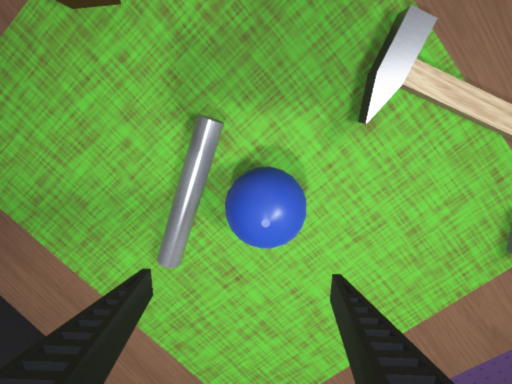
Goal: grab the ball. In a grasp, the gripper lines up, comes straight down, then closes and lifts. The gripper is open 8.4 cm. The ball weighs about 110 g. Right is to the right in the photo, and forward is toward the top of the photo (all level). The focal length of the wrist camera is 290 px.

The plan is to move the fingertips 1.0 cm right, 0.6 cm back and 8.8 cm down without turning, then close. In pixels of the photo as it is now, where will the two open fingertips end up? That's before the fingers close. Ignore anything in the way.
(208, 222) and (318, 224)

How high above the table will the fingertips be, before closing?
6.6 cm

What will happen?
It slips out of the fingers as they lift.
